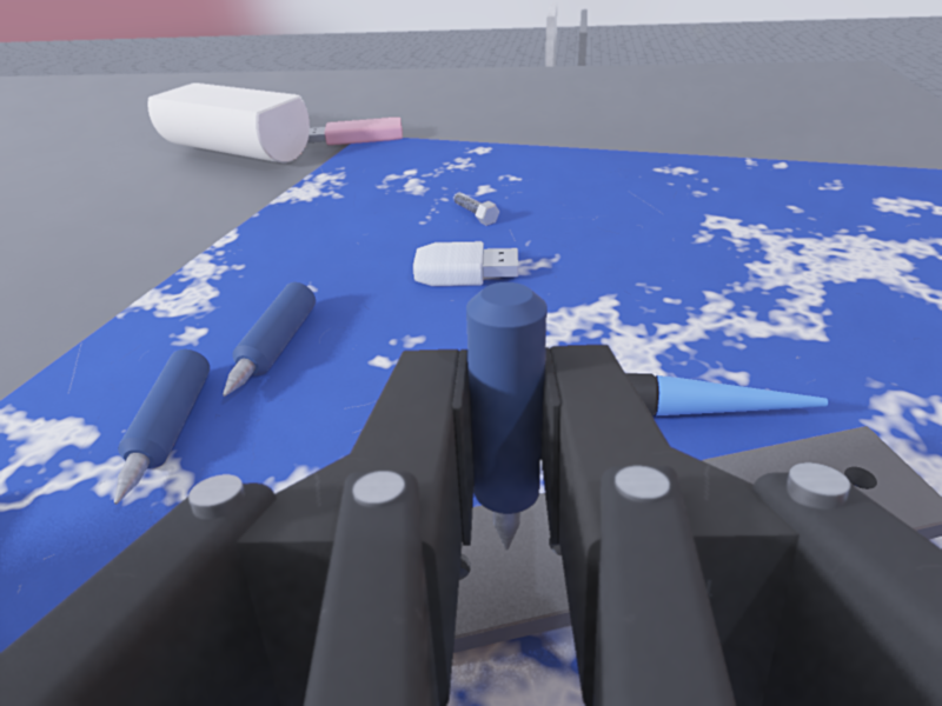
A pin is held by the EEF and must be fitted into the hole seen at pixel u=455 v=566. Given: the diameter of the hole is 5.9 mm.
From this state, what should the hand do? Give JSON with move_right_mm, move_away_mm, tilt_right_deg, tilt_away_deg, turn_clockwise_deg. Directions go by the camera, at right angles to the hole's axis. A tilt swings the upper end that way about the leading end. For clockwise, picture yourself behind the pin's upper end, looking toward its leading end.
{"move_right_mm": -9.5, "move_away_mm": 1.0, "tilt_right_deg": -1, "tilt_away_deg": -5, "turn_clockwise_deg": 0}
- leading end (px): (506, 548)
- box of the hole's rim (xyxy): [439, 552, 471, 581]
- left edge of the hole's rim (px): (439, 567)
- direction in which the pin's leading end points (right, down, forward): [0.03, 0.84, 0.54]
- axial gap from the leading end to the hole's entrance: 6.0 mm
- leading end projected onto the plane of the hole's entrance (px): (507, 567)
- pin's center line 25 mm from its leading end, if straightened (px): (504, 451)
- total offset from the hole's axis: 9.5 mm
